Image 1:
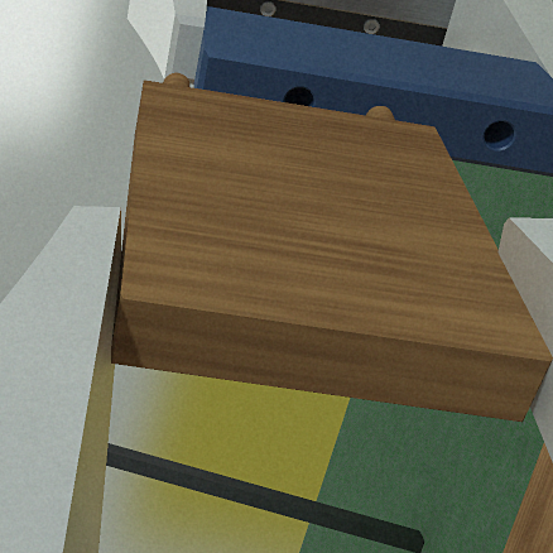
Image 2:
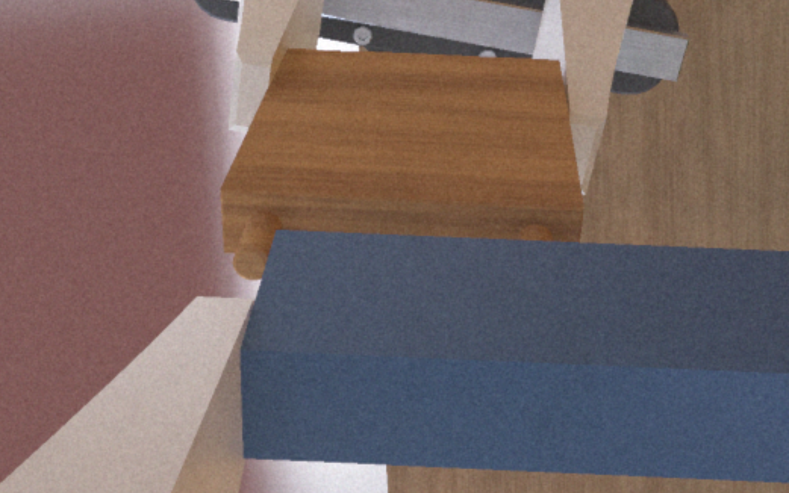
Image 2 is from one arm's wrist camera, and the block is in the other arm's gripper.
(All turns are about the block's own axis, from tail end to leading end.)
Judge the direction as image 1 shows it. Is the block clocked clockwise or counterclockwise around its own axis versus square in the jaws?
clockwise

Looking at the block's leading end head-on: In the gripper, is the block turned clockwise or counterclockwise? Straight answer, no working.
counterclockwise

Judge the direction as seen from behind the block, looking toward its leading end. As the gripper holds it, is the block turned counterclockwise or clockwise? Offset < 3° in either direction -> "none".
clockwise

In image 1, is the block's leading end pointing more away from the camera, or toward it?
away

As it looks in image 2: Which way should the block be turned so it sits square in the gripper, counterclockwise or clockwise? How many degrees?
clockwise, 8°
